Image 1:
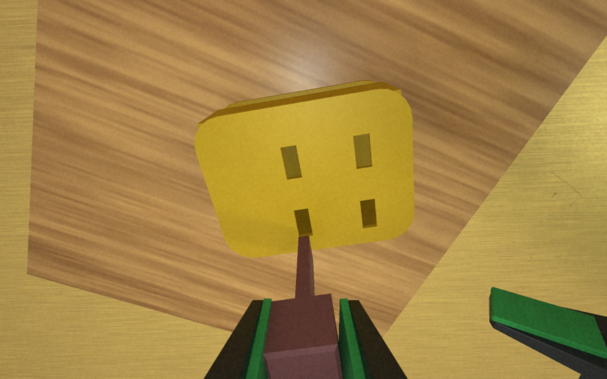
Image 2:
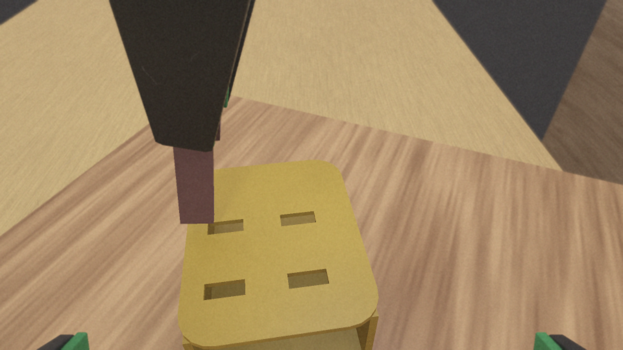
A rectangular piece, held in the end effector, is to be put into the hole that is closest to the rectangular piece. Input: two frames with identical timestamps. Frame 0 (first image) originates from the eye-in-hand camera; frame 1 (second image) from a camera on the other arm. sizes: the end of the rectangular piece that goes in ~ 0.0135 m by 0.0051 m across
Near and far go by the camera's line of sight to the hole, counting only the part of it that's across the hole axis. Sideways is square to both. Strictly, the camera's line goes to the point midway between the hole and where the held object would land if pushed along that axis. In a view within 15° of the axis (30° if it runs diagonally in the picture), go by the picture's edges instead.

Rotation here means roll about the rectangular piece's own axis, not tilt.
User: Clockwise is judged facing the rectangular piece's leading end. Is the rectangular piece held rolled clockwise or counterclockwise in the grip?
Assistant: Clockwise
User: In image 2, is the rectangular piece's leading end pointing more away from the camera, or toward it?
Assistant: Away
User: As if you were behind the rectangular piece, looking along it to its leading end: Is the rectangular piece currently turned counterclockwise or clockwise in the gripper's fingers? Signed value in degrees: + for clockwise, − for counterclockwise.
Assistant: -8.9
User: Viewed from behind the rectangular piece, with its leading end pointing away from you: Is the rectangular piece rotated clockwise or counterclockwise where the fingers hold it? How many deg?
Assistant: Counterclockwise, 8.9°
